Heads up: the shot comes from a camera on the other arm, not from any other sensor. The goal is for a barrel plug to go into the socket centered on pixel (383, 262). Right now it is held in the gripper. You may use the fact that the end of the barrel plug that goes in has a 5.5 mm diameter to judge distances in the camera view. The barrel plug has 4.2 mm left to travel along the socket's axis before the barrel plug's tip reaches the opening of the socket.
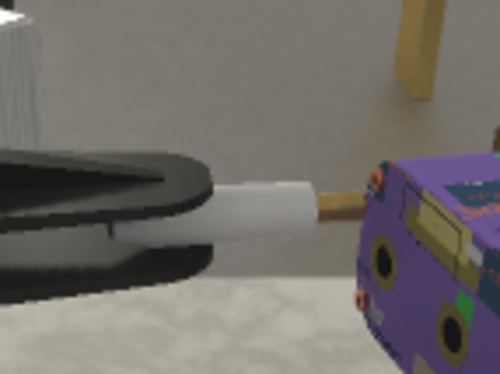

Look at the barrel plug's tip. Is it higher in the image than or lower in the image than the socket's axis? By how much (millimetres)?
10.7 mm higher
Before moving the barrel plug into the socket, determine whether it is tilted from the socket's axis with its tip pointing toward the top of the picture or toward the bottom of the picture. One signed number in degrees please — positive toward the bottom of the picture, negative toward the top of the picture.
1.8
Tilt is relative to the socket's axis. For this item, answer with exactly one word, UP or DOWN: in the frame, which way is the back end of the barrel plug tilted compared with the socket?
UP
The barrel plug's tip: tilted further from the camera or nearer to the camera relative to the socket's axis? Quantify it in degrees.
2.2° nearer
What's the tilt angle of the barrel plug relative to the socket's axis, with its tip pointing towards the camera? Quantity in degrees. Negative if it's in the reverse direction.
2.2
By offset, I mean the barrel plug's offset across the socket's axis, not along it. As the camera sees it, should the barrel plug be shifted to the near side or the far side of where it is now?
the far side
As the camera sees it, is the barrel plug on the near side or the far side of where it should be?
the near side
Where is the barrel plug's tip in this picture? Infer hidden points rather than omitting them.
[363, 205]
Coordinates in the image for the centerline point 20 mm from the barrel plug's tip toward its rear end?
[259, 212]
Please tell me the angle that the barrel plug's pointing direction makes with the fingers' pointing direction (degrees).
10.7
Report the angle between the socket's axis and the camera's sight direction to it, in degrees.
63.7
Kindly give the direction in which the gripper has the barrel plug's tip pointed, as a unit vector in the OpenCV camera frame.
[0.94, -0.05, 0.33]
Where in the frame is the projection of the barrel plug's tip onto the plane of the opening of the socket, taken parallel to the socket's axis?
[384, 203]
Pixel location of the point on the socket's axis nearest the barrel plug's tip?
[363, 264]
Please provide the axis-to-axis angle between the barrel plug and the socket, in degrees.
2.9
